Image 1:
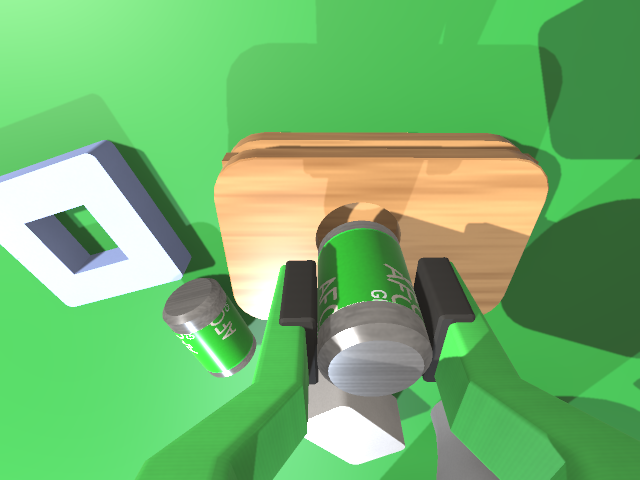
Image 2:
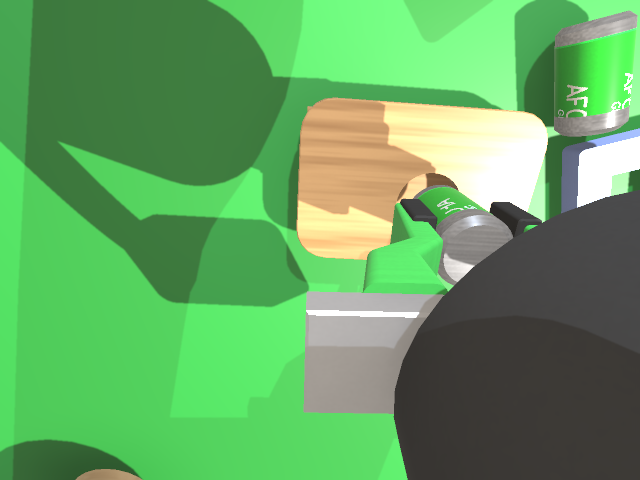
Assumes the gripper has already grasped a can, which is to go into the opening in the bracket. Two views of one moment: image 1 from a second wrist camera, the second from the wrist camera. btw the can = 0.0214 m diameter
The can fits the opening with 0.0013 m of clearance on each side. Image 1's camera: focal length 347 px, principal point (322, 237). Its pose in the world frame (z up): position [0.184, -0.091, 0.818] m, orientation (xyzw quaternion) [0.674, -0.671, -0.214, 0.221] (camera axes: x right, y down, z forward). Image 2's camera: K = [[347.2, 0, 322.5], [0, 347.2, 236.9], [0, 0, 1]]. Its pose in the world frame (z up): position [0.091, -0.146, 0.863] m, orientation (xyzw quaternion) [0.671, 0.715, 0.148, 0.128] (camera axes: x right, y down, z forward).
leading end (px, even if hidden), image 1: (358, 250)
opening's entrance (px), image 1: (358, 239)
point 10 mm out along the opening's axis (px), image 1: (361, 262)
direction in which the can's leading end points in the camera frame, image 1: [-0.01, -0.59, 0.81]
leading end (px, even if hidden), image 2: (434, 212)
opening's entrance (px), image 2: (428, 205)
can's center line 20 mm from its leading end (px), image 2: (455, 233)
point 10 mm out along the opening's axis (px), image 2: (436, 213)
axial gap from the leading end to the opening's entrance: 0.6 cm
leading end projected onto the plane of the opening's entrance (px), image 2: (429, 207)
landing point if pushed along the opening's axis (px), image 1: (356, 236)
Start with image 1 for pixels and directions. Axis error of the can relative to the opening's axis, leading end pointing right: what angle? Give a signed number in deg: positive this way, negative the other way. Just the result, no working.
0
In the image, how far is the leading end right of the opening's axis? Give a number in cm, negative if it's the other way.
0.0
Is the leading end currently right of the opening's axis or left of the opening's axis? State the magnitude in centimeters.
0.0 cm
